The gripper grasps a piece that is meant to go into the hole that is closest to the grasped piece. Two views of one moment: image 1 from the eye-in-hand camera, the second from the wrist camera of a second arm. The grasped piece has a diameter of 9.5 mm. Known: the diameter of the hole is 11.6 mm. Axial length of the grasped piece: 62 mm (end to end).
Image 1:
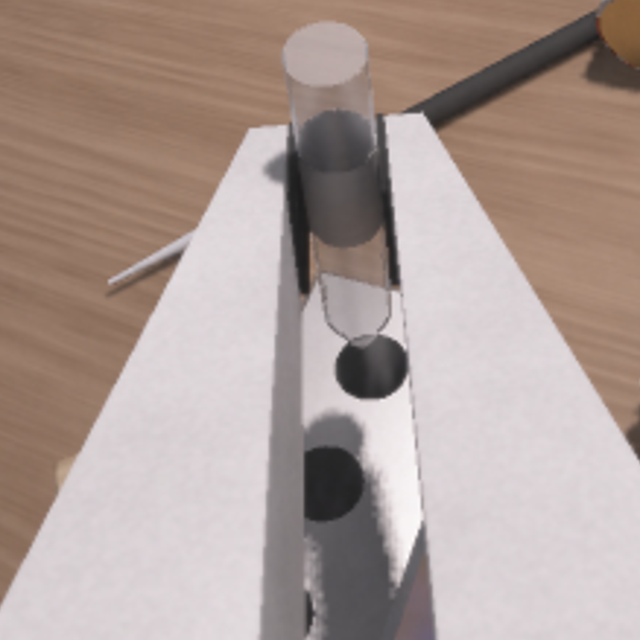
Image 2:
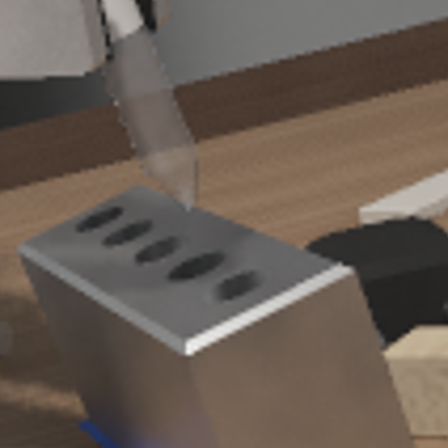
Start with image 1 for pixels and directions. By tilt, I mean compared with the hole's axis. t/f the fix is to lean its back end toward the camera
false
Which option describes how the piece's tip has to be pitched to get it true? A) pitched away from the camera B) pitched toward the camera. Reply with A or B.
B
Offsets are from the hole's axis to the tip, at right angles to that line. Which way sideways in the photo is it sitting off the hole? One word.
left
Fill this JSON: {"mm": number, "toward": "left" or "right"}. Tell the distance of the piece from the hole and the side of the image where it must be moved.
{"mm": 1, "toward": "right"}
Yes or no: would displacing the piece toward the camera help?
No
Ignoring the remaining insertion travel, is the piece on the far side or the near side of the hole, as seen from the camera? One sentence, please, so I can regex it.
It is on the near side.
